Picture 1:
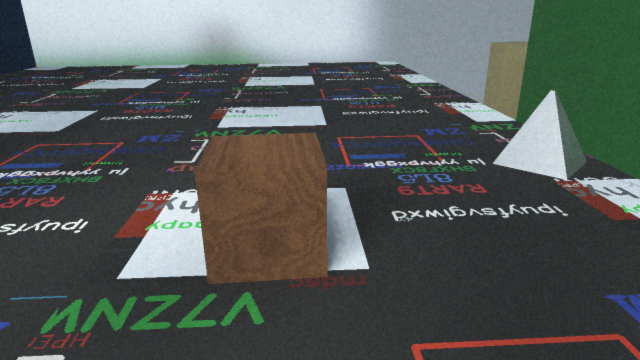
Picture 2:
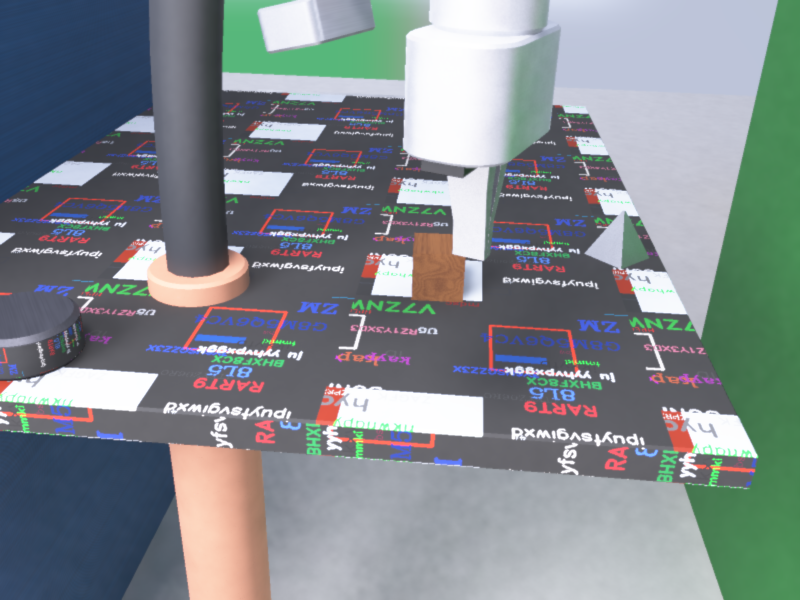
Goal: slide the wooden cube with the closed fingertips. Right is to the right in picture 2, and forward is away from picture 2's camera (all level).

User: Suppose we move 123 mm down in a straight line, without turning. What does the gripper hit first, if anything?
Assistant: Nothing
